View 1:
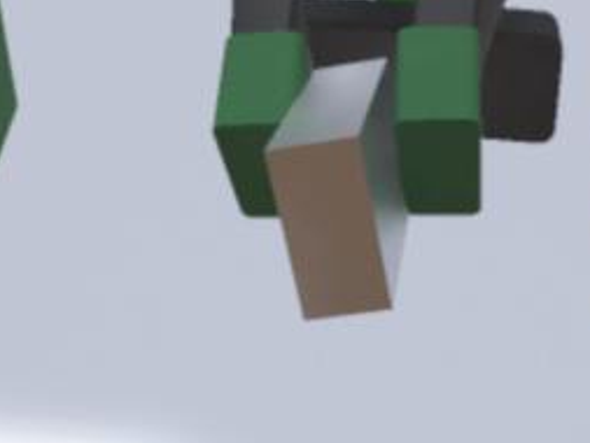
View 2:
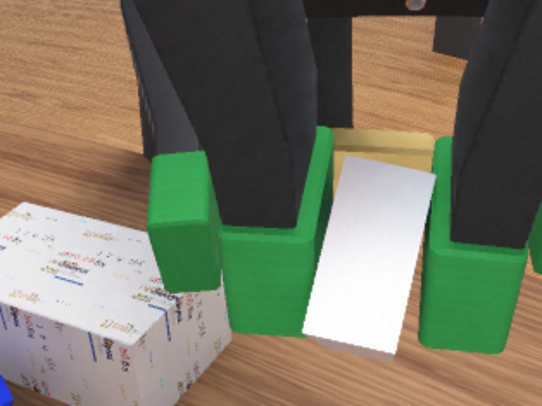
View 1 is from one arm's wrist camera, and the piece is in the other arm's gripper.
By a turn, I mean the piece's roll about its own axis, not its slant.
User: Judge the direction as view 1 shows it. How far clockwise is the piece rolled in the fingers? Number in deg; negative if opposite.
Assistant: -8
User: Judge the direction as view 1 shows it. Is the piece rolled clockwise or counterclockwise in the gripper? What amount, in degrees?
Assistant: counterclockwise, 8 degrees
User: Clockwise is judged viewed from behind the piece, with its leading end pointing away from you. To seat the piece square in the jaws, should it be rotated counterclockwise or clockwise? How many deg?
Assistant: counterclockwise, 8 degrees
